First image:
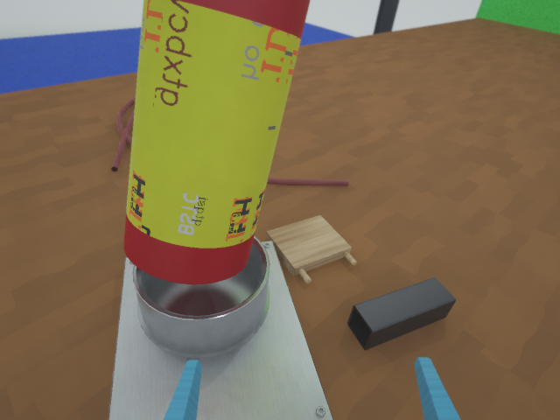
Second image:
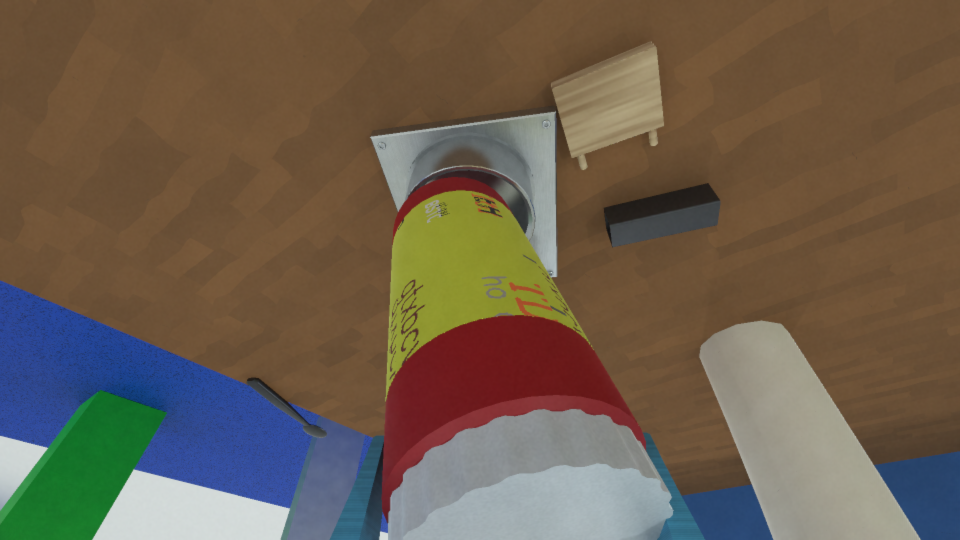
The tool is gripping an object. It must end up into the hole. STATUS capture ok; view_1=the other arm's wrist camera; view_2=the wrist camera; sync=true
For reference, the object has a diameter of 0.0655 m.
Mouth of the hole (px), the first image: (203, 262)
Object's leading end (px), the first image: (188, 250)
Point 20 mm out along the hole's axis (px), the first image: (201, 236)
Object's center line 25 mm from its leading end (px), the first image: (195, 208)
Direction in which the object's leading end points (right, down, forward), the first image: [-0.24, 0.90, 0.38]
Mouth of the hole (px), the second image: (468, 224)
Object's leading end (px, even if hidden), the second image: (454, 234)
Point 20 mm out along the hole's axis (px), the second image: (467, 248)
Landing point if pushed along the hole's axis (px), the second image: (455, 223)
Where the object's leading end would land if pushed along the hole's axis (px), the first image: (189, 262)

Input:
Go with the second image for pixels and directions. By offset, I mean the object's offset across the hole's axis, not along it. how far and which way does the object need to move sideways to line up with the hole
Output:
8 mm right

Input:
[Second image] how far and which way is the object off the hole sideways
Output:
8 mm left

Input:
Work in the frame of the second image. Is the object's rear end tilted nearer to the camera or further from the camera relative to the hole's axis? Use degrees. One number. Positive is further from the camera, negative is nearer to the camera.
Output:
-15

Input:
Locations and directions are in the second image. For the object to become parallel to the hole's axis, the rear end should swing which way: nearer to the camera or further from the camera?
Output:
Further

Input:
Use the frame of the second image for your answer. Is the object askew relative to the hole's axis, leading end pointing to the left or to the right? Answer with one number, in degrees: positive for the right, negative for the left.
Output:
-9

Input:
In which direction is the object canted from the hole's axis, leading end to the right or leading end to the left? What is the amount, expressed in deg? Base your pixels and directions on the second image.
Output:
Left, 9°

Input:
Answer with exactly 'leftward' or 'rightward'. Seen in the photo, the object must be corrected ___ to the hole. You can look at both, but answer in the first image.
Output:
rightward

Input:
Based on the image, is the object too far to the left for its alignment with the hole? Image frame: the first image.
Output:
Yes

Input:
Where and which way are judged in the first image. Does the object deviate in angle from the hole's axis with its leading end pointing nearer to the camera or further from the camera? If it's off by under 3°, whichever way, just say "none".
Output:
Nearer

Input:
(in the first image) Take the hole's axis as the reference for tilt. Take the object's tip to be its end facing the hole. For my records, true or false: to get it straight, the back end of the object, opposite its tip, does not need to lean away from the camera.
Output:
True
